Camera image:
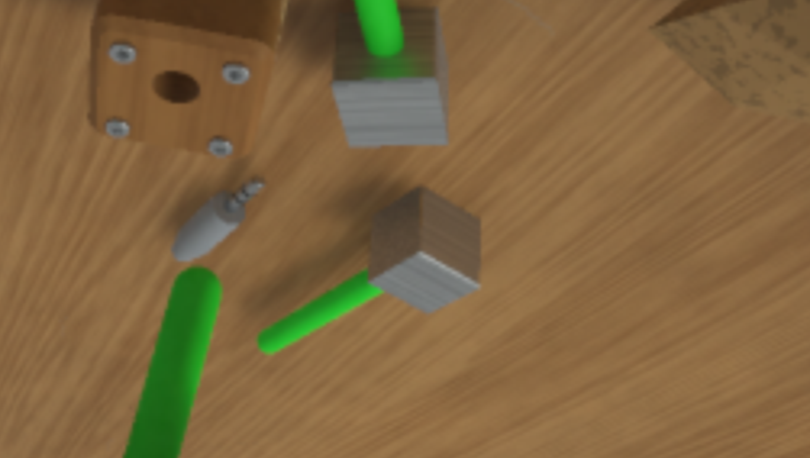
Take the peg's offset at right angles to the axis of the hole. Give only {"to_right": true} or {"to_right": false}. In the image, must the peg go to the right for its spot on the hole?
{"to_right": false}
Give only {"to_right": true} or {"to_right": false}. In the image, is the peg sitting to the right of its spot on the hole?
{"to_right": true}
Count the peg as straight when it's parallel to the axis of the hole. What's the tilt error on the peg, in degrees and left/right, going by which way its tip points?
4° right
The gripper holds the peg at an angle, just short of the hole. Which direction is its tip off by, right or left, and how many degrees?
Right, 4 degrees
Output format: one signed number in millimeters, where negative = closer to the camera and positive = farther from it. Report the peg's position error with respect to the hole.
-6
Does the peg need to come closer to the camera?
No.
